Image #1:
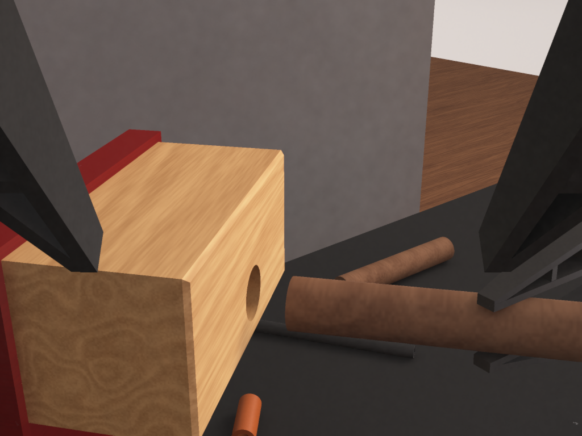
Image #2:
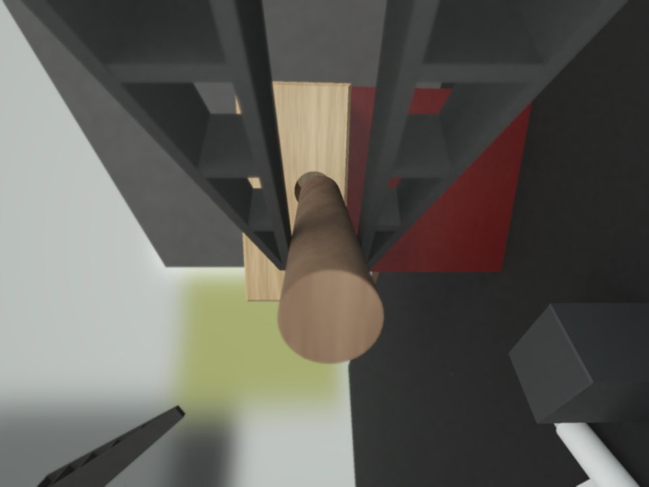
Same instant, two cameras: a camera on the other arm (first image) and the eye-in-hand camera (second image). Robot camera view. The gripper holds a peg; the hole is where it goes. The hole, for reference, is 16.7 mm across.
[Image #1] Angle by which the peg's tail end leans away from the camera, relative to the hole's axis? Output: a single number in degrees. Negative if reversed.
-1
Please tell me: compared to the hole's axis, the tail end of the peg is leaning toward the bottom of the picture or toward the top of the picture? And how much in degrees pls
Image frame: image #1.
Up, 1 degree
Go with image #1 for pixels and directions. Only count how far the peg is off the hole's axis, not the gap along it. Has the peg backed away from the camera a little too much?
Yes
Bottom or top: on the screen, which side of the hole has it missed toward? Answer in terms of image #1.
bottom
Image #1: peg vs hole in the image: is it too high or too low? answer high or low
low
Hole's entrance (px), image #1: (253, 292)
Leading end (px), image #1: (291, 303)
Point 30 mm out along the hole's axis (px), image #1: (354, 303)
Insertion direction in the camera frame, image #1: [-0.98, -0.08, 0.20]
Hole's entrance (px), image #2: (314, 191)
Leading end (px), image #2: (320, 195)
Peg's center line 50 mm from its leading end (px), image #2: (323, 233)
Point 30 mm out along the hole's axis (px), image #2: (315, 206)
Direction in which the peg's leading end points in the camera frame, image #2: [-0.03, -0.32, 0.95]
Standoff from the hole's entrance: 11.4 mm
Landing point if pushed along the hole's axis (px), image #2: (319, 190)
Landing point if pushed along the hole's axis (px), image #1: (253, 299)
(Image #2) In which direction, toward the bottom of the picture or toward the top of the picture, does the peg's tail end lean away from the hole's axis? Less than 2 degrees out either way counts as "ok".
ok
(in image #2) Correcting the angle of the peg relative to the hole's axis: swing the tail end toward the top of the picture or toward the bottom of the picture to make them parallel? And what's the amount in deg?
Up, 1 degree
